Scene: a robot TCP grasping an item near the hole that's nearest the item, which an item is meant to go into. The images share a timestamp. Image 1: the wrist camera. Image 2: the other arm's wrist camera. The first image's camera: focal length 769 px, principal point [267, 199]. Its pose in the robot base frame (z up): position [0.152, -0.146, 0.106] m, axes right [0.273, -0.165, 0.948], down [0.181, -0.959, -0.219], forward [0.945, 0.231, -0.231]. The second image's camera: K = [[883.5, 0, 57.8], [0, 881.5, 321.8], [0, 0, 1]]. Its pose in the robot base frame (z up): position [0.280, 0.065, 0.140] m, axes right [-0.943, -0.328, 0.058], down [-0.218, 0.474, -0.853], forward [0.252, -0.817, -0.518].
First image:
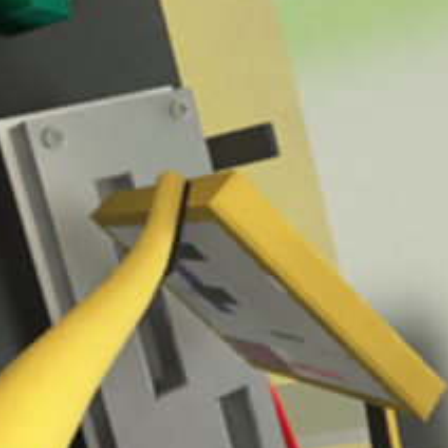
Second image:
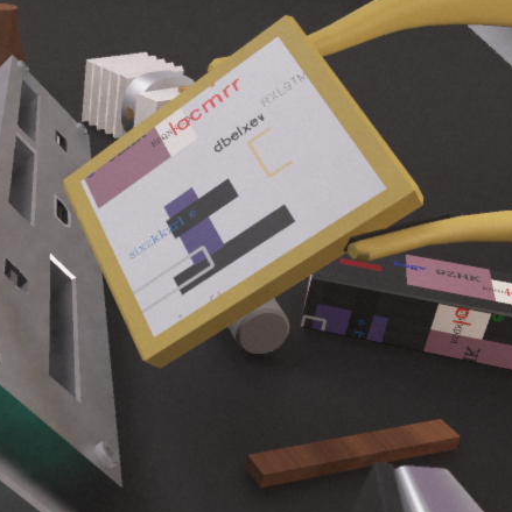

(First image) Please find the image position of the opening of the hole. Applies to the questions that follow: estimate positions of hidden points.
[142, 285]

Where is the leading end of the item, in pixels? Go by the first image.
[183, 283]

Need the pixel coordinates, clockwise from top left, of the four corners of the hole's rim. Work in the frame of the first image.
[96, 182], [128, 174], [185, 383], [156, 396]

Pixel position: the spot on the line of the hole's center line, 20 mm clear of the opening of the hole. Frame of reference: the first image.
[177, 288]

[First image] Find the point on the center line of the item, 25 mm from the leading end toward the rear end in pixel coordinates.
[228, 289]

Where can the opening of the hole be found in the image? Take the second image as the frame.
[64, 320]

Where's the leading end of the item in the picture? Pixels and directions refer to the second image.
[106, 271]

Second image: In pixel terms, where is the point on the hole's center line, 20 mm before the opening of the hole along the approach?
[124, 272]

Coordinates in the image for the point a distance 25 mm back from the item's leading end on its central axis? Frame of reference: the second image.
[192, 212]

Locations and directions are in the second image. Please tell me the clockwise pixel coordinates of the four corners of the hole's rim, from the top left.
[52, 256], [73, 277], [78, 398], [51, 375]

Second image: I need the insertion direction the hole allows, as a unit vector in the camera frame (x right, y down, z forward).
[-0.73, 0.58, 0.35]

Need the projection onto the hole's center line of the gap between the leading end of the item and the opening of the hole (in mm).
16.9

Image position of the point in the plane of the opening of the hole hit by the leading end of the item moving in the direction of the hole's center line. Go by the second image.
[55, 312]

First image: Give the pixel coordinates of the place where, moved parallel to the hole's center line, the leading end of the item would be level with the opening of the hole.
[153, 281]

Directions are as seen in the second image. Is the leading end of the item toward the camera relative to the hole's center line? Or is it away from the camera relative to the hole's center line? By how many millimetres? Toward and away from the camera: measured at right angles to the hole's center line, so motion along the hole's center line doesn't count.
1.4 mm toward

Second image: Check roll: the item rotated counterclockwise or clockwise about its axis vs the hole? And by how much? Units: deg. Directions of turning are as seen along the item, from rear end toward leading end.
32° counterclockwise

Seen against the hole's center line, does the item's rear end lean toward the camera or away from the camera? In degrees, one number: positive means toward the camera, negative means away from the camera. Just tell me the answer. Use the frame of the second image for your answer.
-1

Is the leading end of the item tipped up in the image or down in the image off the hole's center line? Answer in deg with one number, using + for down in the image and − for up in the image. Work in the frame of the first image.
-1

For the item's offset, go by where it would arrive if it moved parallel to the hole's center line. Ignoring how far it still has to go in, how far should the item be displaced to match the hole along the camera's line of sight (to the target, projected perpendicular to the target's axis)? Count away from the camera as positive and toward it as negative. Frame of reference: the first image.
-3.0 mm
